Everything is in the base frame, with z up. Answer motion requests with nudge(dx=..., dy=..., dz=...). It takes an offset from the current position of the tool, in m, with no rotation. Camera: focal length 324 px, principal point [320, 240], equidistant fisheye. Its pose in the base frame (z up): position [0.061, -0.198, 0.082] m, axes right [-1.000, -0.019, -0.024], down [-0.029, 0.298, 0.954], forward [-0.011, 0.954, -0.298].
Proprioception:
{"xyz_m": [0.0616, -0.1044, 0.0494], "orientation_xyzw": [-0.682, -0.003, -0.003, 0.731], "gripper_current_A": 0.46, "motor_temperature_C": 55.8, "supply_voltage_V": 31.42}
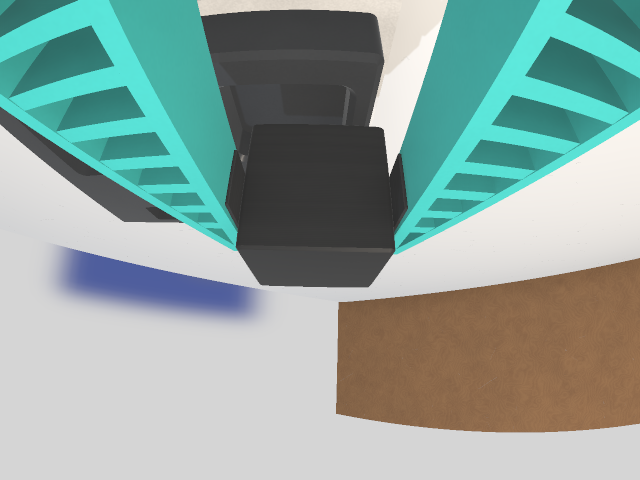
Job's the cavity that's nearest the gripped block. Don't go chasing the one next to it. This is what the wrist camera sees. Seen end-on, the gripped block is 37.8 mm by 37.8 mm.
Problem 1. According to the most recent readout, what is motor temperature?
55.8 C
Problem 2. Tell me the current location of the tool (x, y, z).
[0.0616, -0.1044, 0.0494]
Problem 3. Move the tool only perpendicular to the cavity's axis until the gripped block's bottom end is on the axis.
nudge(dx=0.0114, dy=-0.0005, dz=0.0000)
